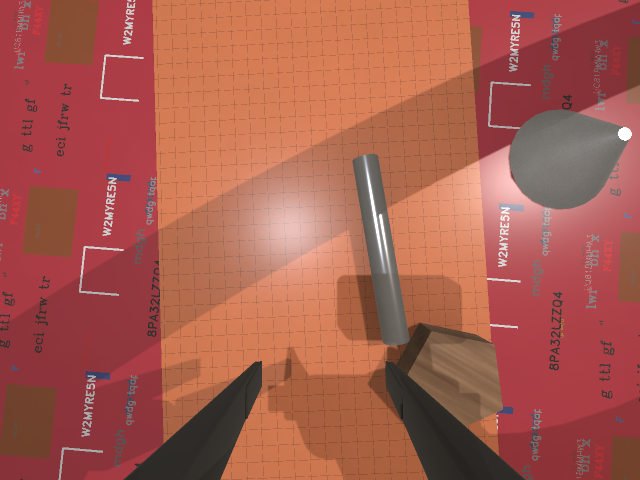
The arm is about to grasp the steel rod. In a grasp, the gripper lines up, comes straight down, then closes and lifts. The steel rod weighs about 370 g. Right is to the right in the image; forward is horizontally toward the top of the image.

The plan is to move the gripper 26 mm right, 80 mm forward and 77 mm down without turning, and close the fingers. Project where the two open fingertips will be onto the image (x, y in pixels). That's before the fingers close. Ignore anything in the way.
(313, 234) and (396, 234)

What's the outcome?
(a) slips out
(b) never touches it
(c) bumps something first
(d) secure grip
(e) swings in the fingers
d
